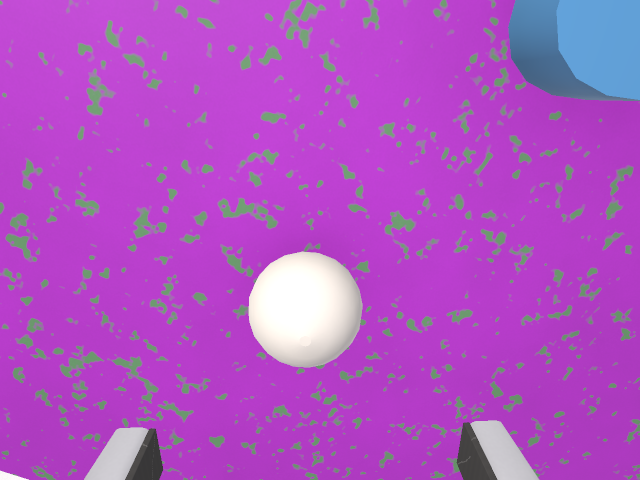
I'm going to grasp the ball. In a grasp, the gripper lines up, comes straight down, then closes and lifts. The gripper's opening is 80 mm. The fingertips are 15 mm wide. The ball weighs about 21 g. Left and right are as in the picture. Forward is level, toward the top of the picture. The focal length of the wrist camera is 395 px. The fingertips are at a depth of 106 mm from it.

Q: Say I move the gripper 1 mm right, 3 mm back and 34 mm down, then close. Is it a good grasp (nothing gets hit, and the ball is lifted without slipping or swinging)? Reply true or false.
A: false

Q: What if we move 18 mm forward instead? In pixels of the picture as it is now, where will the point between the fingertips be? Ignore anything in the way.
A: (310, 390)

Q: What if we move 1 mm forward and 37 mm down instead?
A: (310, 357)

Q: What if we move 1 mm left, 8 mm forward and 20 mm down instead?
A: (305, 372)
